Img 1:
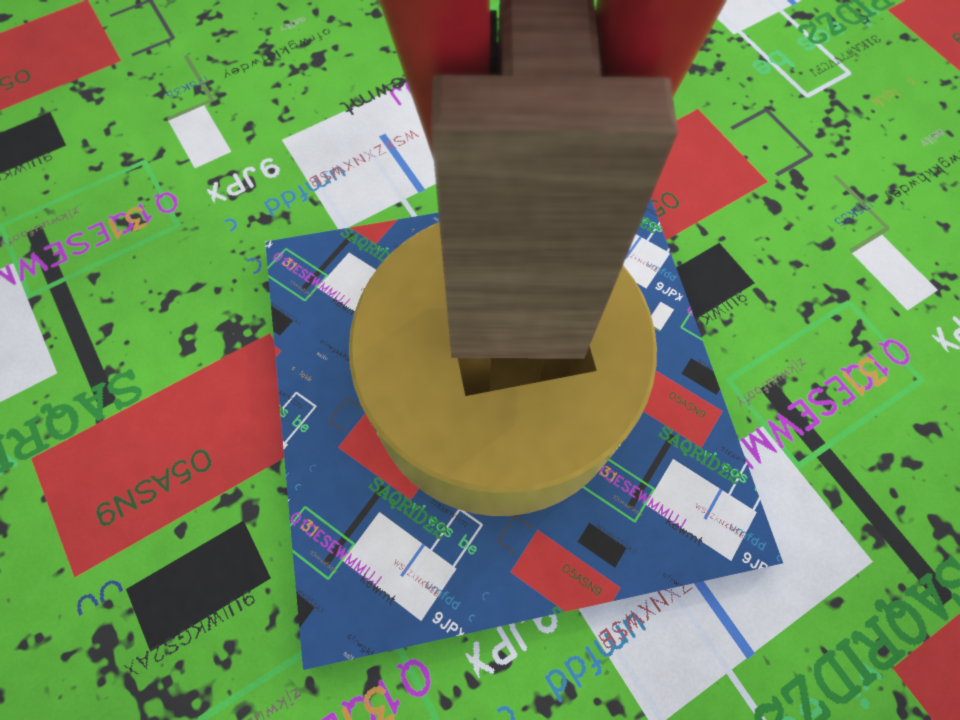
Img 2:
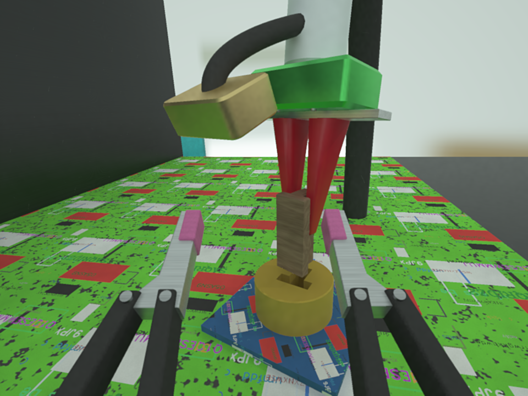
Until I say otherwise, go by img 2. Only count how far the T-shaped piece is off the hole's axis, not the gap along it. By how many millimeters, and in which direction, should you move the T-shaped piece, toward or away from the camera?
1.1 mm toward the camera
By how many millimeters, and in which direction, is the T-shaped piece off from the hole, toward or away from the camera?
1.1 mm away from the camera
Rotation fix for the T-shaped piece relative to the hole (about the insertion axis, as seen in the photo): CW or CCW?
CCW
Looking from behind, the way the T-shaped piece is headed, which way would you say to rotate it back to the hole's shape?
Counterclockwise.
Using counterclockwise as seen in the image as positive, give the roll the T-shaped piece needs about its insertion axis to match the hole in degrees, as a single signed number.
12
